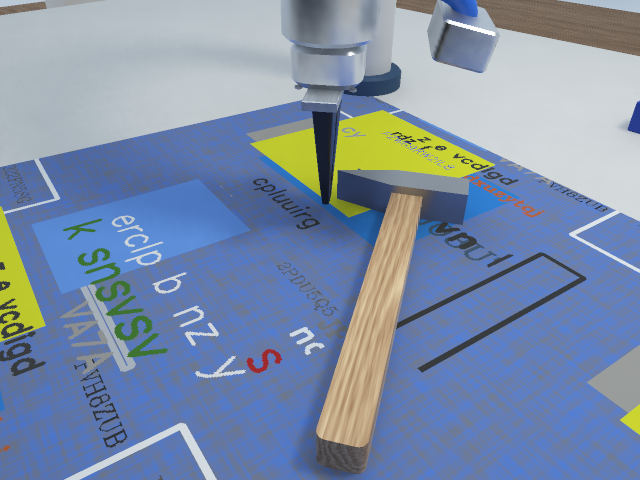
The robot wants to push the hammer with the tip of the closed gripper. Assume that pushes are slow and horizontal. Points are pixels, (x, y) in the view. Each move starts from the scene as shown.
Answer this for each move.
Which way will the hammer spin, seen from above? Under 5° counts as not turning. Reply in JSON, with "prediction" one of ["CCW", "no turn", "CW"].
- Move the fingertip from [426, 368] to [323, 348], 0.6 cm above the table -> {"prediction": "CW"}
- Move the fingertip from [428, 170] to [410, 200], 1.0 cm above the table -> {"prediction": "no turn"}
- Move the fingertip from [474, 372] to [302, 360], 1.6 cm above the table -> {"prediction": "CW"}
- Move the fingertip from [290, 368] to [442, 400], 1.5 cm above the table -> {"prediction": "CCW"}
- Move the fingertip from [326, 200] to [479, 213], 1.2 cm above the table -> {"prediction": "CCW"}
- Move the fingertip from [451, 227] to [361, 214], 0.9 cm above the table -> {"prediction": "CW"}
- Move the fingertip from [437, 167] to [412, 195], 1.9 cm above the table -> {"prediction": "no turn"}
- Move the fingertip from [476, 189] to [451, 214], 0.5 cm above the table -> {"prediction": "CW"}
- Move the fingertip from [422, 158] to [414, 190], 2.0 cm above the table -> {"prediction": "no turn"}
